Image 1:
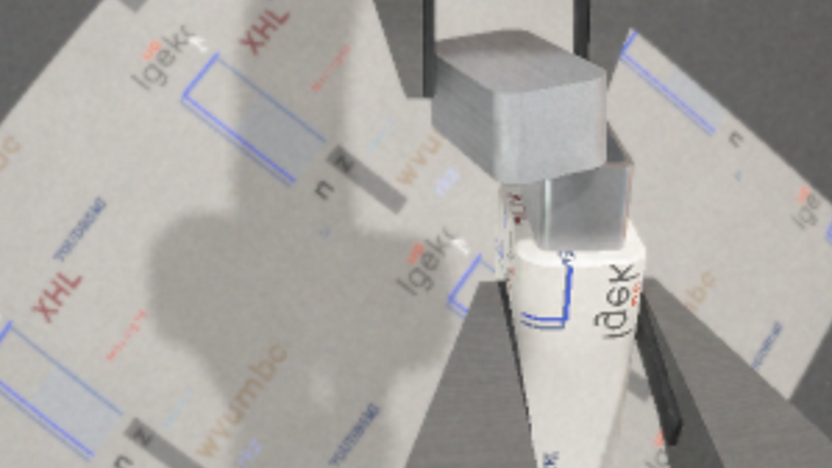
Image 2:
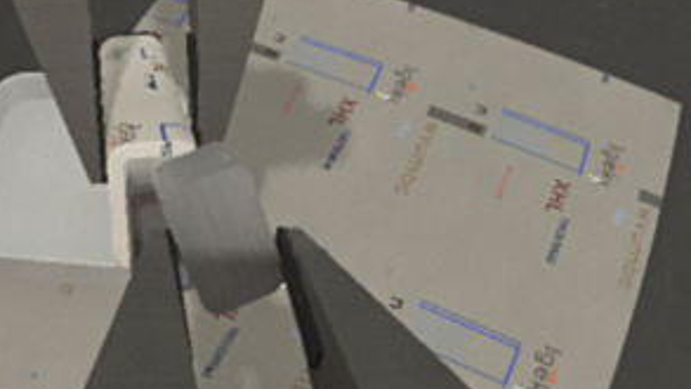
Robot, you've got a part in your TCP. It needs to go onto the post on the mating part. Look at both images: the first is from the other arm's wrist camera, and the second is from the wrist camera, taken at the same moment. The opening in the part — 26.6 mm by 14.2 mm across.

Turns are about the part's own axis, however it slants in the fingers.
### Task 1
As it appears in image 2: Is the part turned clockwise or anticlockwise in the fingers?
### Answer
anticlockwise
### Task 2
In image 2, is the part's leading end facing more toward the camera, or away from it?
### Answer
away
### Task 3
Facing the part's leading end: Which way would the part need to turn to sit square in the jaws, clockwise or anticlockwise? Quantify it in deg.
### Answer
23 degrees anticlockwise
